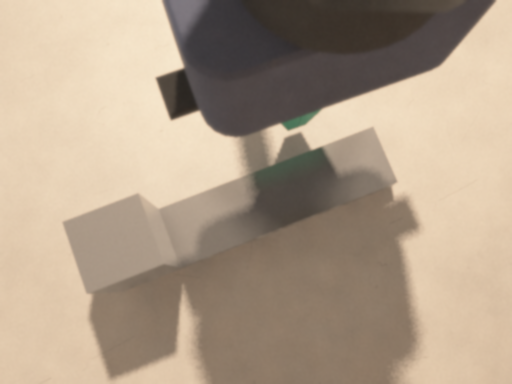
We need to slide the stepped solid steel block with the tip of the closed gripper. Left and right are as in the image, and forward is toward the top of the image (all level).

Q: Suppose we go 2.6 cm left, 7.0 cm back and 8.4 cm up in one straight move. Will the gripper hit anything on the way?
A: No
